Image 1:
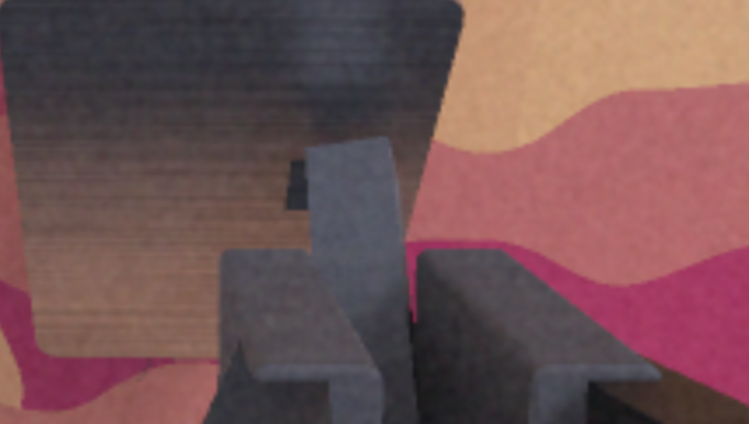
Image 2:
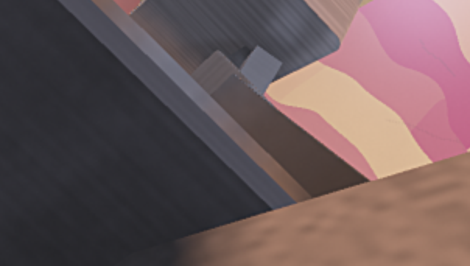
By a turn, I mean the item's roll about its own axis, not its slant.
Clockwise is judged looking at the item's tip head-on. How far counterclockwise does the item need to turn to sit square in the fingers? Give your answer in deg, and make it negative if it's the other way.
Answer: 15.0

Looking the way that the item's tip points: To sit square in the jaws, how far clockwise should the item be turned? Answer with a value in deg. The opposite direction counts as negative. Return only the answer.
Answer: 15.0

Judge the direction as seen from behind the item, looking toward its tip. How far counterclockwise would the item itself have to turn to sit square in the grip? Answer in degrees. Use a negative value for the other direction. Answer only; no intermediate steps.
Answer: -15.0

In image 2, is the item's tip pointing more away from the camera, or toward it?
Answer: away
